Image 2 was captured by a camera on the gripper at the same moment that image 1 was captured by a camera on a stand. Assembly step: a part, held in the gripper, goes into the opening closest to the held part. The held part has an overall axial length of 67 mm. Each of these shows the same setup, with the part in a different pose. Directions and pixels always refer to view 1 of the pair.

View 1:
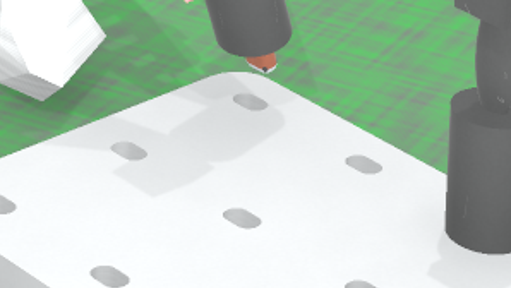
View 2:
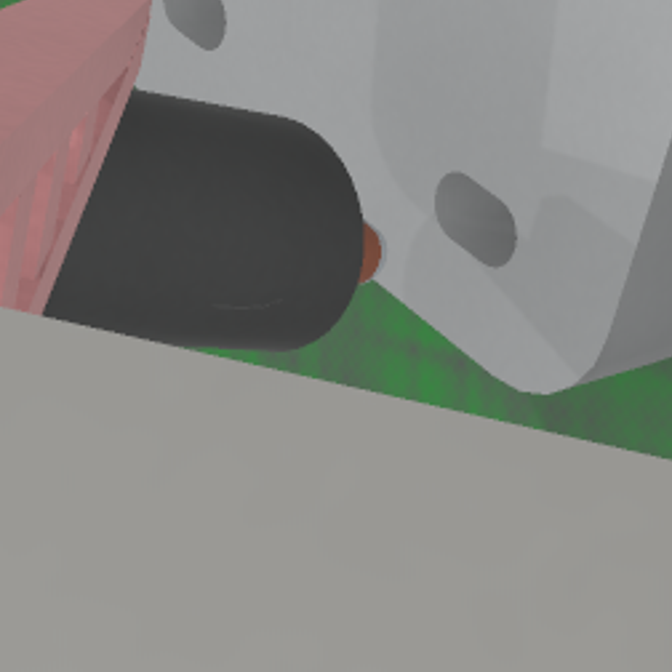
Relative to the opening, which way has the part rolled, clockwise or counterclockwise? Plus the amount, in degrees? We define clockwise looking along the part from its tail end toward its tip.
0°
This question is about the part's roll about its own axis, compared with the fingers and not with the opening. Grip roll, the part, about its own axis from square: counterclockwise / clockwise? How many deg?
0°
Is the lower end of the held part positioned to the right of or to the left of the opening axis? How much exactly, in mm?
2.6 mm right
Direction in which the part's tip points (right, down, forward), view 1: [0.15, 0.66, 0.74]

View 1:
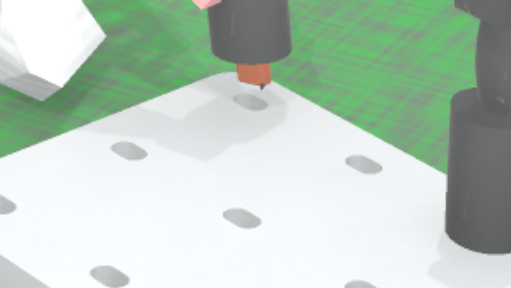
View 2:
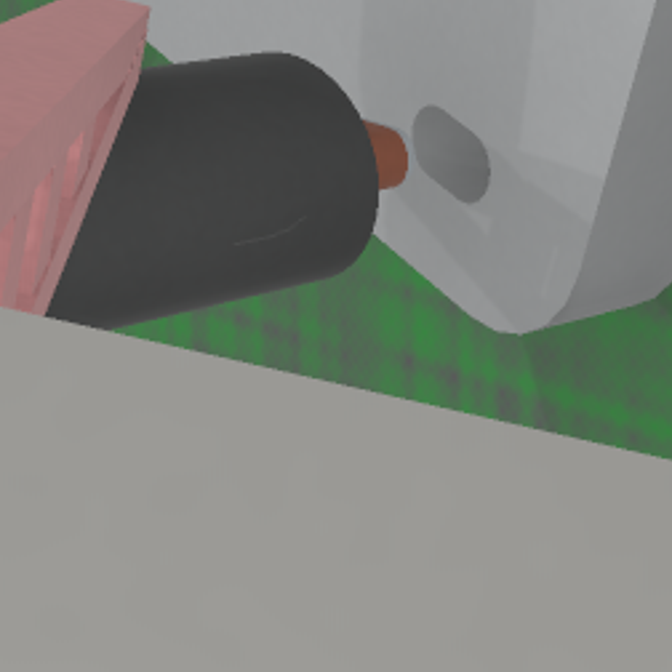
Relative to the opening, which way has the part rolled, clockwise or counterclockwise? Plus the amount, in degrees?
16° counterclockwise
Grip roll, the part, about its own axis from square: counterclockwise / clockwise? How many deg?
16° counterclockwise
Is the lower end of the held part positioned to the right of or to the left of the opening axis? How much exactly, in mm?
1.0 mm right
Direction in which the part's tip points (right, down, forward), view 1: [0.03, 0.81, 0.59]

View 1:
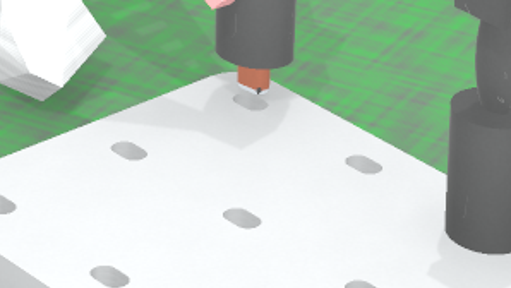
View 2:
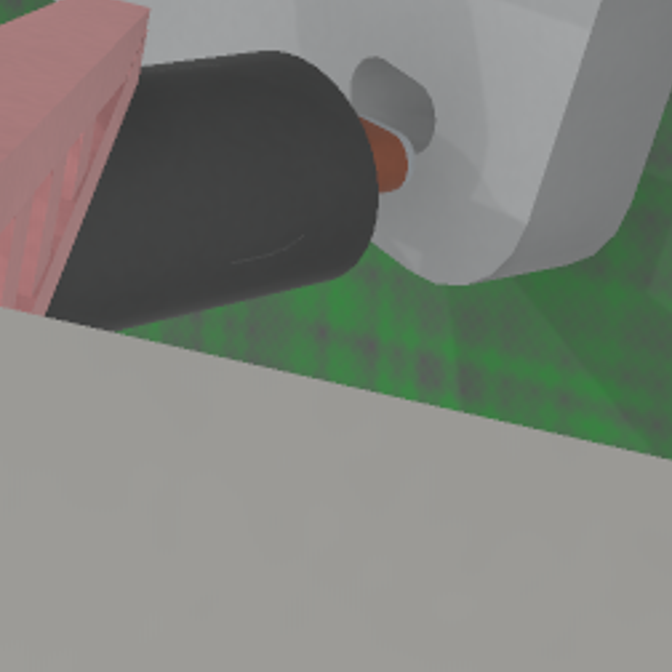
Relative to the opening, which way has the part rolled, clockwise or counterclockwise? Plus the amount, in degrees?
8° counterclockwise
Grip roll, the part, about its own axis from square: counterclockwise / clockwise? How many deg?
8° counterclockwise
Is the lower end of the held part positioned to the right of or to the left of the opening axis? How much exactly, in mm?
0.6 mm right
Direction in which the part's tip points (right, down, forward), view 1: [-0.08, 0.81, 0.58]

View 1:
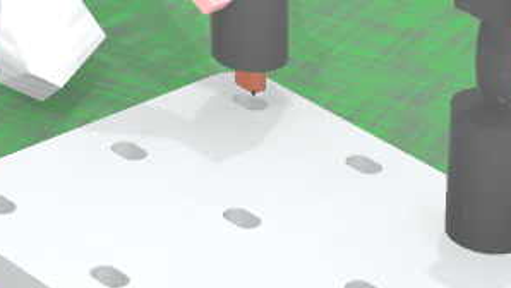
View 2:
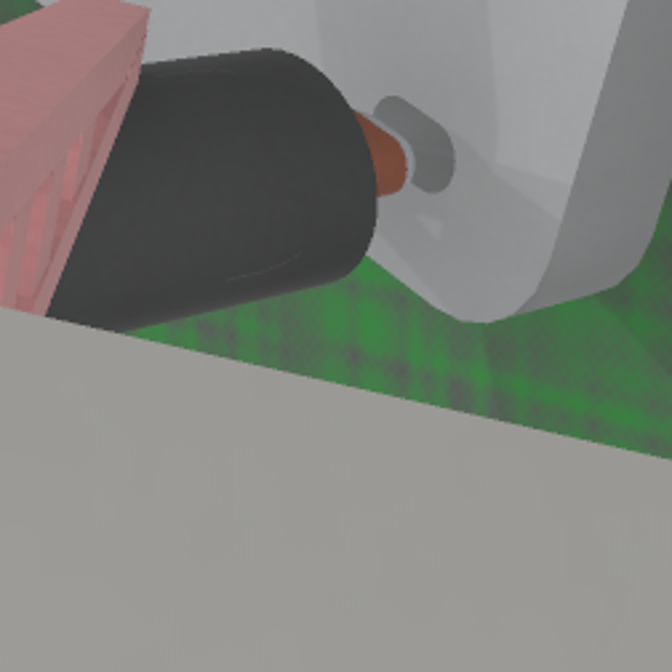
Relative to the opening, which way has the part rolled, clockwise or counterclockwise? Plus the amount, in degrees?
0°
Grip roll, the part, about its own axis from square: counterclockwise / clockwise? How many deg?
0°
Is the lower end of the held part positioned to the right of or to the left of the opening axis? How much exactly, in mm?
0.0 mm
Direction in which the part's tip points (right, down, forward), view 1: [-0.05, 0.79, 0.61]
